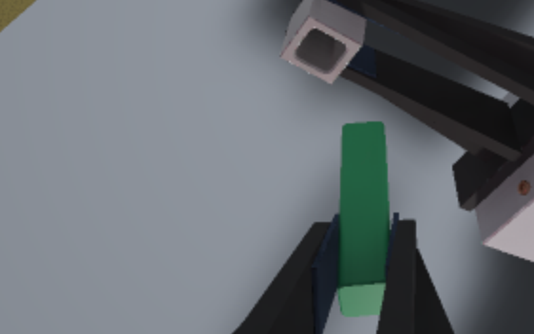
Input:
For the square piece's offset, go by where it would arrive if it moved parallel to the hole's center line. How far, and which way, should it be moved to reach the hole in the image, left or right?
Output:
14.6 mm left
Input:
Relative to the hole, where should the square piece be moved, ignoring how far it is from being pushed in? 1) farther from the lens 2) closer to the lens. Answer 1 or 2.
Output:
2
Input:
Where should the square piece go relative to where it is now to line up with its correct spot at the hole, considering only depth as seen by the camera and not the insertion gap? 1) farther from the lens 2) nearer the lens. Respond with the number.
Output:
2
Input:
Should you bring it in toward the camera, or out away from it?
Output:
In toward the camera
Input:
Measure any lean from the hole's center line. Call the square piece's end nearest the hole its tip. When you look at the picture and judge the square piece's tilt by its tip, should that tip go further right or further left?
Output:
The tip should go further right.
